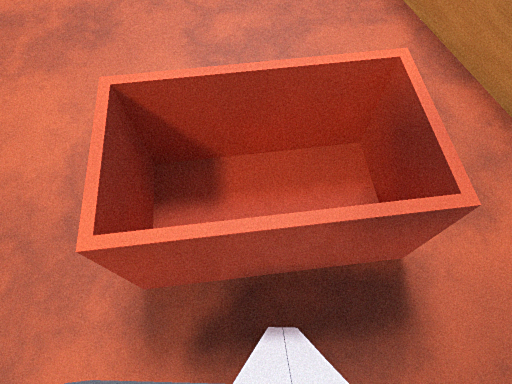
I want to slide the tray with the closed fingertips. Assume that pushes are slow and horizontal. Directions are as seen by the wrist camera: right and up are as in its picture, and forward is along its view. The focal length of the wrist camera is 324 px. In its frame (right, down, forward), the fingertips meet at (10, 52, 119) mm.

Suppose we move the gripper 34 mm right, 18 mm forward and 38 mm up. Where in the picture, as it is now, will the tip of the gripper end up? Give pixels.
(359, 226)

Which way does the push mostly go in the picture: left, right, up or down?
up

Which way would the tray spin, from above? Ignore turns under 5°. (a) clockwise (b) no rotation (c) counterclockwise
c
